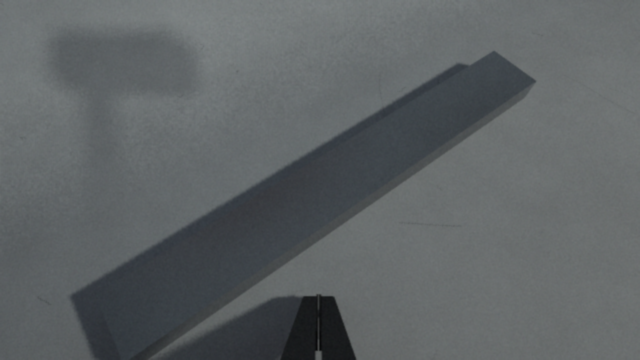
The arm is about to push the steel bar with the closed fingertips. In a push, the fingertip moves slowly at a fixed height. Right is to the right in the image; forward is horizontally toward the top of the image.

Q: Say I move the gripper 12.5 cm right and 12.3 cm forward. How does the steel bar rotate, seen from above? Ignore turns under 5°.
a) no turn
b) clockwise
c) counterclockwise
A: a
